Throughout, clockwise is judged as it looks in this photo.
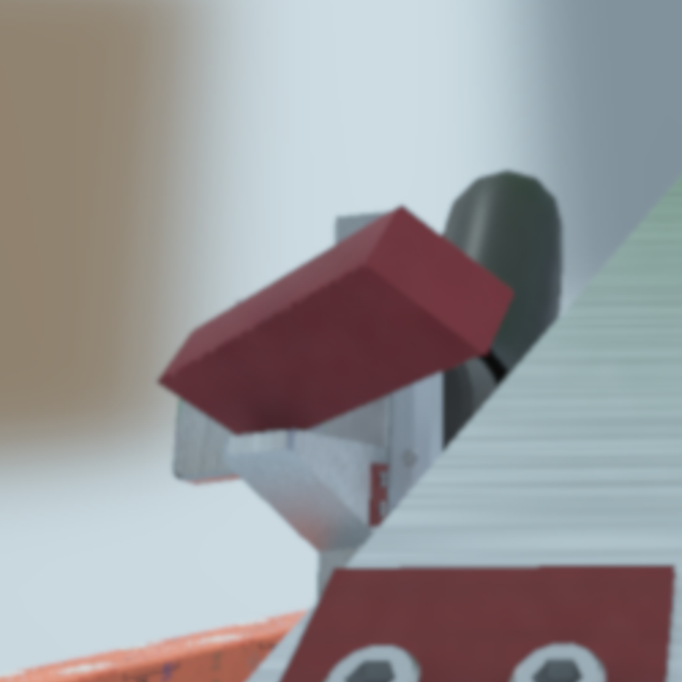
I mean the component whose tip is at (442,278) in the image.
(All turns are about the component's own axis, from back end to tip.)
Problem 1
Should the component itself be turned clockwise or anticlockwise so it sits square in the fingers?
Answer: anticlockwise

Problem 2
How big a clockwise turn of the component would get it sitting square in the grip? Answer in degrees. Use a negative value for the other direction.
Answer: -32
